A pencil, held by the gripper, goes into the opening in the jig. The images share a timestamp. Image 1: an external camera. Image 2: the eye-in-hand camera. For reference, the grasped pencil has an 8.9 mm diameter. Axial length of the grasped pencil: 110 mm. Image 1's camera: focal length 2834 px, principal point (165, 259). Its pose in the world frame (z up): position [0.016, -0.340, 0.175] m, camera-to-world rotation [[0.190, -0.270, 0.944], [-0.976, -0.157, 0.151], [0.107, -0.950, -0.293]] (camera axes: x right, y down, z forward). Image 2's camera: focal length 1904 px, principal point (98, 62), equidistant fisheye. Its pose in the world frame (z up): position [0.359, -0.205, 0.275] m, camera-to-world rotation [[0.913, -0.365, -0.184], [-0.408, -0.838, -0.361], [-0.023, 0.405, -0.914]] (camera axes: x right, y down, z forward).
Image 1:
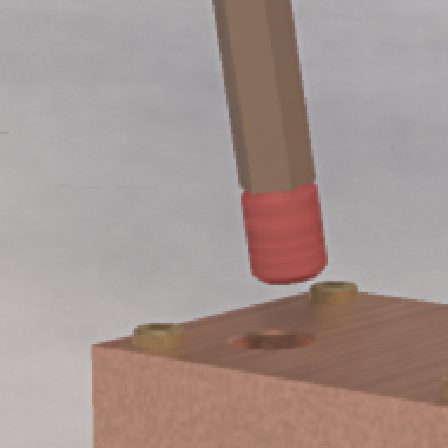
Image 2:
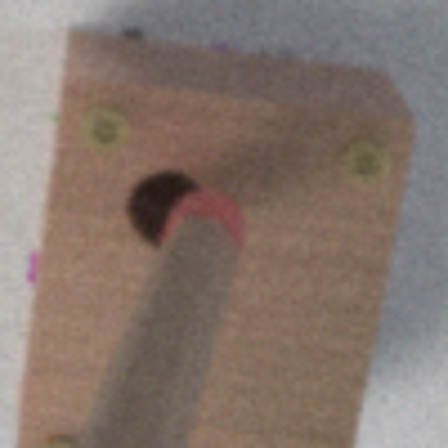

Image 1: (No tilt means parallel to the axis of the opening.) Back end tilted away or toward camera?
toward
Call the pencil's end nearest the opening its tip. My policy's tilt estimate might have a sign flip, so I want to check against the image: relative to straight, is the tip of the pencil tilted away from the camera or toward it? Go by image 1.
The tip is tilted away from the camera.
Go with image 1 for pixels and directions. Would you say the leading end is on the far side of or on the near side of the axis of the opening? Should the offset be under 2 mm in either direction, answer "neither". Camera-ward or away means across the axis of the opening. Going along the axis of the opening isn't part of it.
Far side
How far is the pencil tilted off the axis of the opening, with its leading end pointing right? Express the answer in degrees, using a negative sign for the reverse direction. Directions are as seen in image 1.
7.0
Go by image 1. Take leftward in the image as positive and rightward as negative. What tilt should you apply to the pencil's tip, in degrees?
7.0°
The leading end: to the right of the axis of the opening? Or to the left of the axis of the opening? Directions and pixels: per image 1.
Right
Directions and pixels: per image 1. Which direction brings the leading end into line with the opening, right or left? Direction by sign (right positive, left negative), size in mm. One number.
-2.1
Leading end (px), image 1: (290, 275)
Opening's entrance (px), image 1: (273, 340)
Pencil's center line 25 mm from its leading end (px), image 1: (260, 63)
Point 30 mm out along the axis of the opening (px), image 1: (269, 76)
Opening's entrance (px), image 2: (168, 209)
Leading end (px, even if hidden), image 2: (208, 224)
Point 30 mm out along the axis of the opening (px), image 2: (178, 299)
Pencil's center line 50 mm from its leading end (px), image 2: (158, 372)
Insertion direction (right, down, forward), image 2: [0.00, -0.24, 0.97]
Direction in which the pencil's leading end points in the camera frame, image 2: [0.15, -0.19, 0.97]
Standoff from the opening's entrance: 6.6 mm
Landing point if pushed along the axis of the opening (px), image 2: (205, 206)
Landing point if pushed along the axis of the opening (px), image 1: (291, 332)
